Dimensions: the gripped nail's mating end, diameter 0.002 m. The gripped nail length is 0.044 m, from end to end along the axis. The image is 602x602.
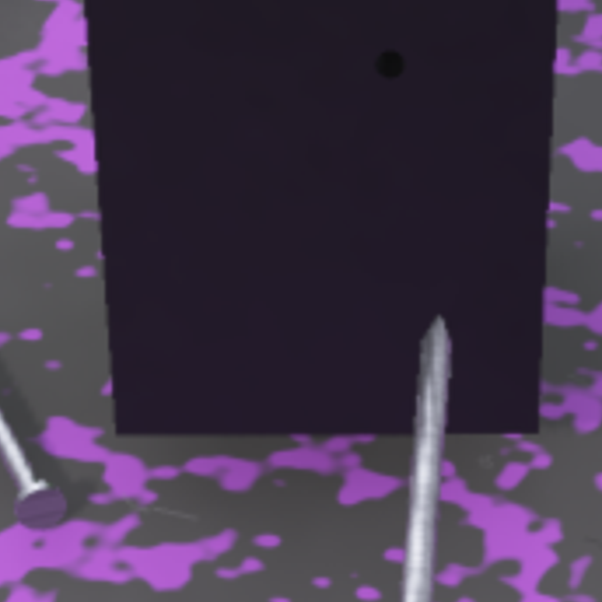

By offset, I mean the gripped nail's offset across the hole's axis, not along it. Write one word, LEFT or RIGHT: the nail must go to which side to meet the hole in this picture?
LEFT
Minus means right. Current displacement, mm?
-2.1 mm
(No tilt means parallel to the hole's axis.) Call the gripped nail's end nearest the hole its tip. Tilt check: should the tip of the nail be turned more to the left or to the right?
left
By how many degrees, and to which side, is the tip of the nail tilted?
6° to the right
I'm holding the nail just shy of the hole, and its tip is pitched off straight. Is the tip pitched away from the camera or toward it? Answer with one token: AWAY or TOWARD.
TOWARD
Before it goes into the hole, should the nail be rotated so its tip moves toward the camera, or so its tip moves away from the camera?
It should be rotated so its tip moves away from the camera.
